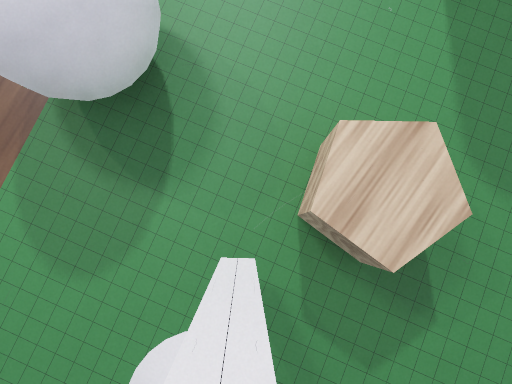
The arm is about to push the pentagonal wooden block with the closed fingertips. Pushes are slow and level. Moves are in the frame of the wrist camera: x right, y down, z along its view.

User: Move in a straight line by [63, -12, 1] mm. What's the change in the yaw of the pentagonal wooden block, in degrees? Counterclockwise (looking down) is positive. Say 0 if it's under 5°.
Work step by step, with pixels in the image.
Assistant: The push goes from [238, 268] to [400, 236].
In the image, it goes mostly right.
The center of mass is at [372, 192].
The push's line passes below the center of mass.
Pushing right, below the center of mass, turns it counterclockwise.
Answer: 37
